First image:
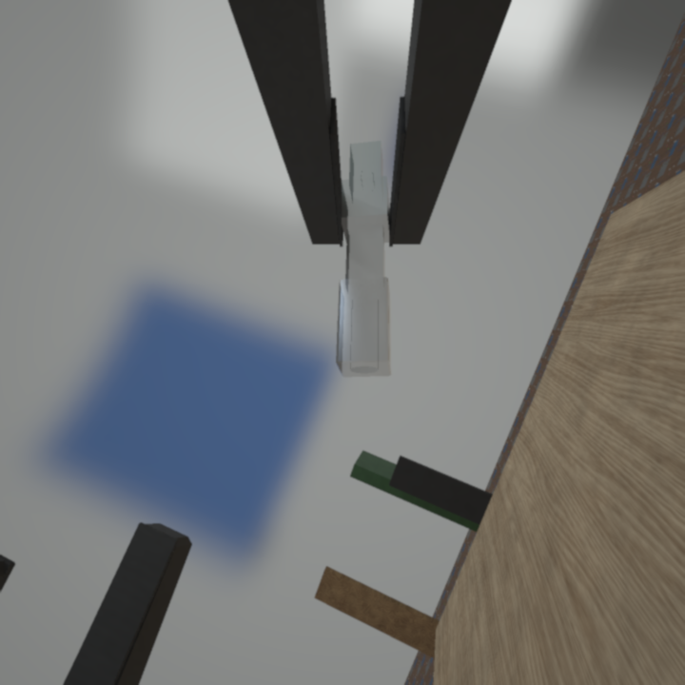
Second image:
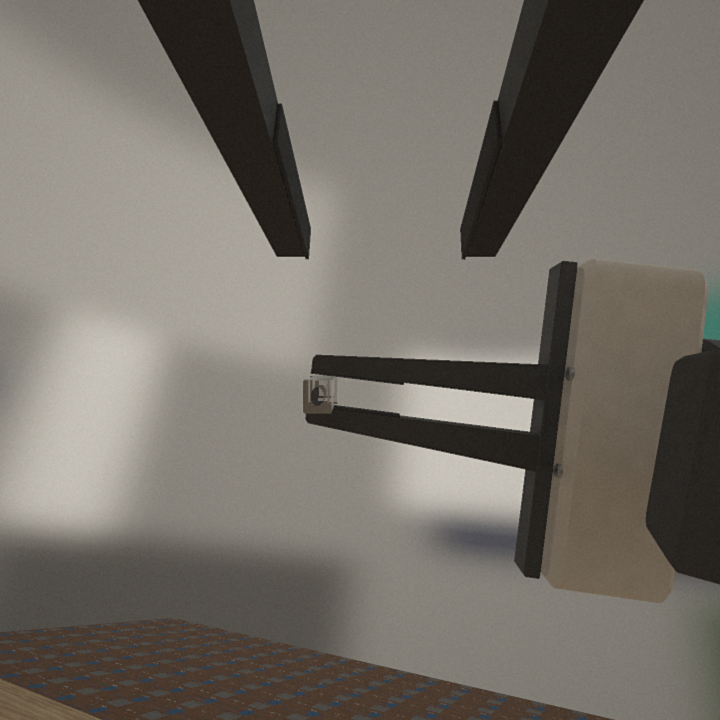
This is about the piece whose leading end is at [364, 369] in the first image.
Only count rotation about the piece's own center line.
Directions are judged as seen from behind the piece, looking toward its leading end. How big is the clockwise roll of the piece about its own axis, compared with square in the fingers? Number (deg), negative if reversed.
7

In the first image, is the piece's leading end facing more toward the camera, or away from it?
Toward
